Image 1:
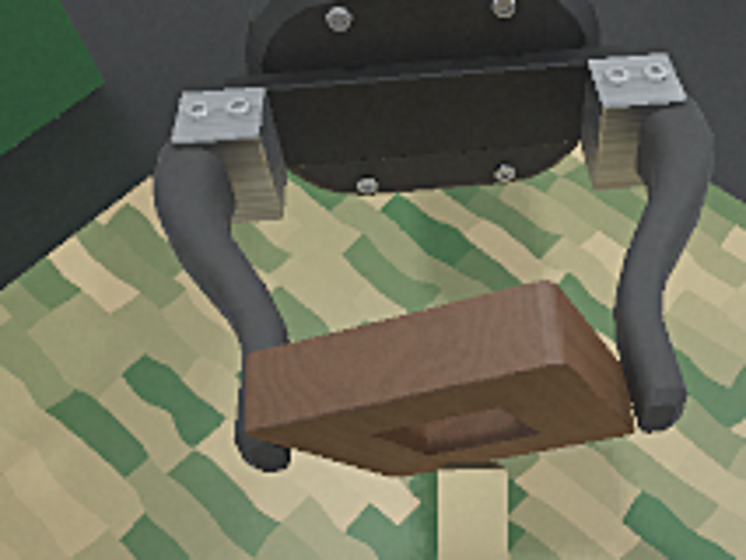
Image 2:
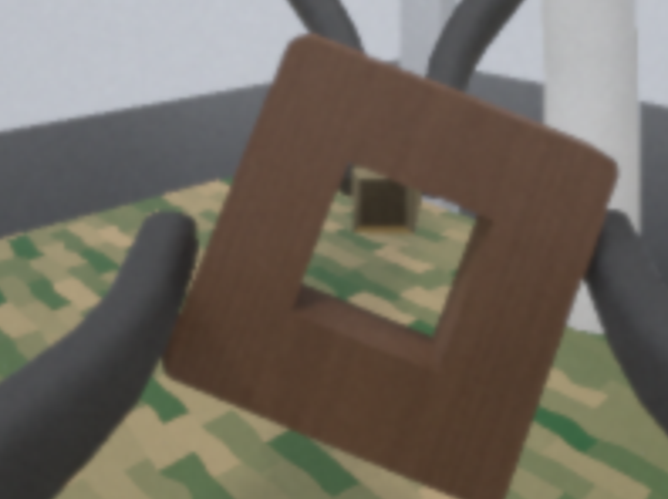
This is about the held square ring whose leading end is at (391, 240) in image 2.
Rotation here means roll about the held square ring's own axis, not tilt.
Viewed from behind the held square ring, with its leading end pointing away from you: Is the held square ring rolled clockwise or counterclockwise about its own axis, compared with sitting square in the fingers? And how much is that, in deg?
Clockwise, 22 degrees
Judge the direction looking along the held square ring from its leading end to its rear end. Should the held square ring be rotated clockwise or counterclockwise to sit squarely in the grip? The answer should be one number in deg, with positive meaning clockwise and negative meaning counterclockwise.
22
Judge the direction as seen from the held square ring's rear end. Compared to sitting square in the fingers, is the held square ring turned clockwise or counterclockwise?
Clockwise
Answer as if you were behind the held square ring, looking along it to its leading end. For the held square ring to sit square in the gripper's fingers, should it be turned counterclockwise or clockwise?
Counterclockwise
